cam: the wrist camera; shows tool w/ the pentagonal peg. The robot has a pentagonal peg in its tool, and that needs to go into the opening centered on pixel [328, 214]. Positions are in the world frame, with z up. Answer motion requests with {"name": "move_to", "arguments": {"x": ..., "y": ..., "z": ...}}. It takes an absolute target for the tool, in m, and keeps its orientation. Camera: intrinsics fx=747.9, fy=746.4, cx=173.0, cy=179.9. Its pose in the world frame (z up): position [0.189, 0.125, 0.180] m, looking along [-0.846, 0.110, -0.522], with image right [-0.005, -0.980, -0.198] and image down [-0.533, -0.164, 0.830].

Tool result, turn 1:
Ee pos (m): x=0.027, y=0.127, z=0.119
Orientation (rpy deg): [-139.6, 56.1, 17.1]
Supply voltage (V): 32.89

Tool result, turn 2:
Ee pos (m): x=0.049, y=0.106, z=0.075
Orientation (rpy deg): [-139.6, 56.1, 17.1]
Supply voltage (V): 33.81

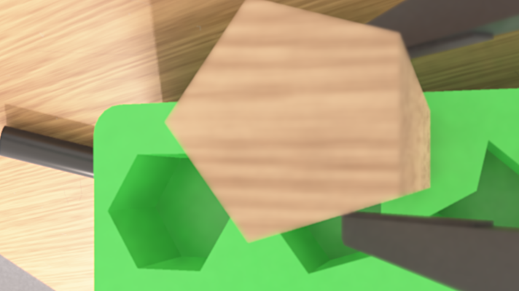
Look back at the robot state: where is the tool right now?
x=0.049, y=0.106, z=0.075

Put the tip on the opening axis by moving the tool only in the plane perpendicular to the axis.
{"name": "move_to", "arguments": {"x": 0.035, "y": 0.116, "z": 0.091}}
